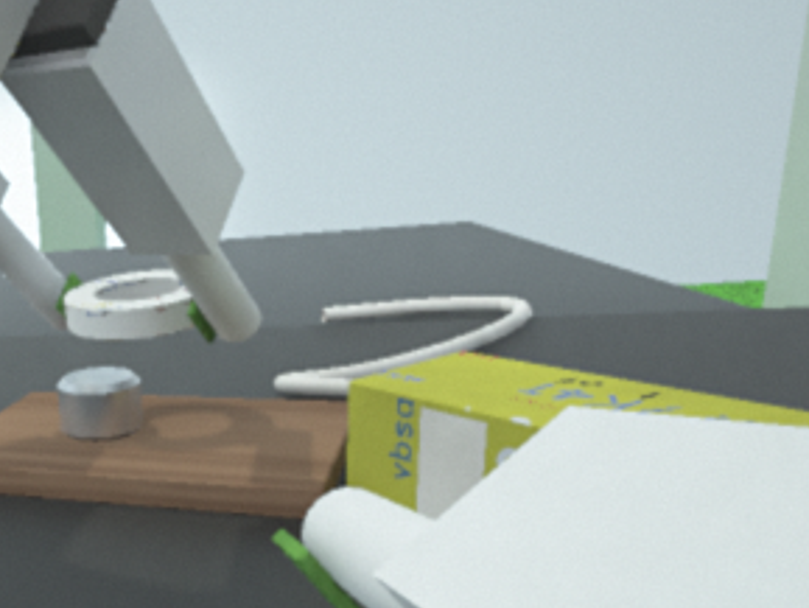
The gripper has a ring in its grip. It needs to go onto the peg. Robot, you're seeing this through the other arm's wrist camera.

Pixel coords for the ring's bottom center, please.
(141, 317)

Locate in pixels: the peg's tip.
(98, 376)

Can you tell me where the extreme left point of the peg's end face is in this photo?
(63, 378)

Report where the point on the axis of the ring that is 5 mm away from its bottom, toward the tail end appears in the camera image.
(139, 301)

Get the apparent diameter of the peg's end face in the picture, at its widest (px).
70 px

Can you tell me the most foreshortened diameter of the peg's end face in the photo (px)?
17 px

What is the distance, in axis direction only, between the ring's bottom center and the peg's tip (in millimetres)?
14.8 mm

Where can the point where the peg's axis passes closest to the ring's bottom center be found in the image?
(94, 327)

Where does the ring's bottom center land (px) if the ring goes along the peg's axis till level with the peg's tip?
(143, 364)

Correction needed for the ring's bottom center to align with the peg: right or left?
Left

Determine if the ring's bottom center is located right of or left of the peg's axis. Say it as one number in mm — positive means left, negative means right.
-14.1

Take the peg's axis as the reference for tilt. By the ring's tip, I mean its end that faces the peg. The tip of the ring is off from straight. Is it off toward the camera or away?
away

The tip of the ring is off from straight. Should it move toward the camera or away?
toward

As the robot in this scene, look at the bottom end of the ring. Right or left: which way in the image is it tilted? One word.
right

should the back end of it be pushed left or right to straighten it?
right

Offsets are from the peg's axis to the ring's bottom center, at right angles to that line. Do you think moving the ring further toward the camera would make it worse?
No

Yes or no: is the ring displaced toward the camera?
No

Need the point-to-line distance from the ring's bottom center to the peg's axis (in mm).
17.4 mm
